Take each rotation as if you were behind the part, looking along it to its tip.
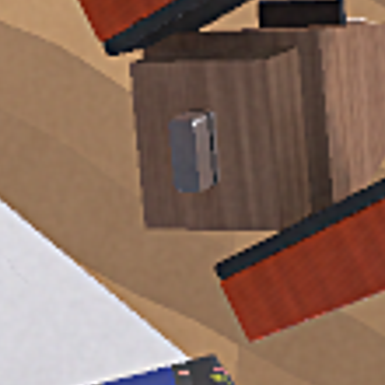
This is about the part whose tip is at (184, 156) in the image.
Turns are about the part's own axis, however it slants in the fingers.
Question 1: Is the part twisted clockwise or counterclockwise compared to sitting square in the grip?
Counterclockwise
